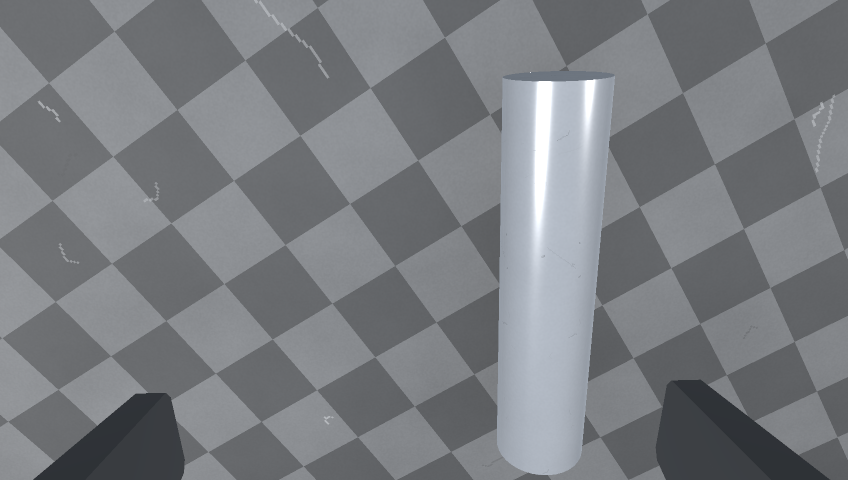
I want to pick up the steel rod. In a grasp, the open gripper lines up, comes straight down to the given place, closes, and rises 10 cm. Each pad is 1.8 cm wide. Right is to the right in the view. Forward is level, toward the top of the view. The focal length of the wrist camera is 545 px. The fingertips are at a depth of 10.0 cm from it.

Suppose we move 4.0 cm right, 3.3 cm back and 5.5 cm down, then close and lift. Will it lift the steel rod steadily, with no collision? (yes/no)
no

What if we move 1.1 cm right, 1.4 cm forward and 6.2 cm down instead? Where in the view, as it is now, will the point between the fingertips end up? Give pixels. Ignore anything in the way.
(455, 233)

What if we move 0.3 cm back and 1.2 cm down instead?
(420, 395)
